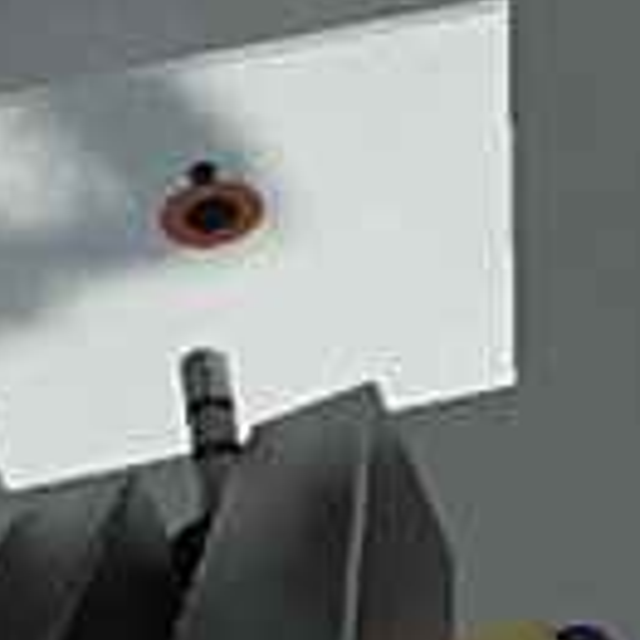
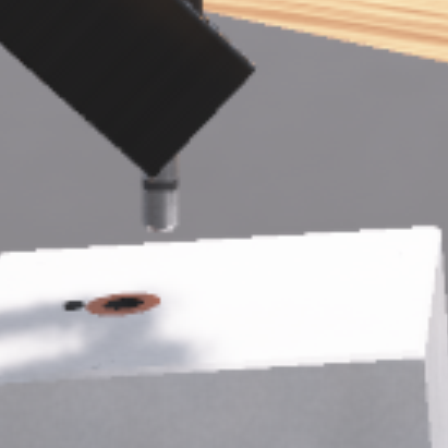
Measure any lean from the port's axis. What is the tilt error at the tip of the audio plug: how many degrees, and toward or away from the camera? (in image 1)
6° toward the camera
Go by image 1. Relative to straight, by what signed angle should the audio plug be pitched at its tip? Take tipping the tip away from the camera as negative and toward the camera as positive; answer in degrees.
-6°
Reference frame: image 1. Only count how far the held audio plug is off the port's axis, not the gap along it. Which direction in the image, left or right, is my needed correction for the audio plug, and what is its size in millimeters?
Right, 2.7 mm
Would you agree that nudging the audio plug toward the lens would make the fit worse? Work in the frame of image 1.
No
